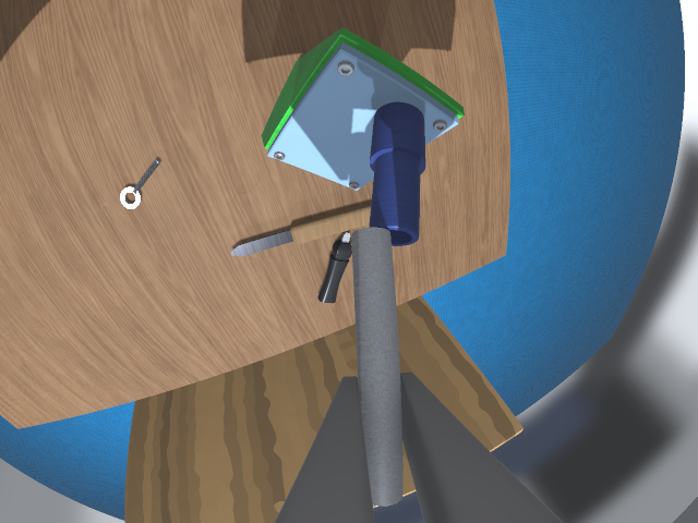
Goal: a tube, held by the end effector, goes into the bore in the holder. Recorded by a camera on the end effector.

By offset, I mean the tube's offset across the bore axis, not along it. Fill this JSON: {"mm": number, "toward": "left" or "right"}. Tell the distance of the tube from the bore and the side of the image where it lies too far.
{"mm": 7, "toward": "left"}
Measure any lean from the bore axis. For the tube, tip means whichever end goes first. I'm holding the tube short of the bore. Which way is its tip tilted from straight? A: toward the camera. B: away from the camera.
A
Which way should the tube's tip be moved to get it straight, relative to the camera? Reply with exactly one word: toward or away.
away
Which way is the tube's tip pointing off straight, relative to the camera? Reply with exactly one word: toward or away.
toward
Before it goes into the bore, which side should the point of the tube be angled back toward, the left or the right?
It should be angled back toward the right.
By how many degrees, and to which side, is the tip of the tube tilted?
9° to the left
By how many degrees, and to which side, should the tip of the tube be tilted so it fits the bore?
9° to the right
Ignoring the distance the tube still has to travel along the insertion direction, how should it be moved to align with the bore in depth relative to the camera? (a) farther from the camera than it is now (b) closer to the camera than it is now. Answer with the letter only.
a
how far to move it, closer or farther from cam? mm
farther, 5 mm
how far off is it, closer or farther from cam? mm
closer, 5 mm
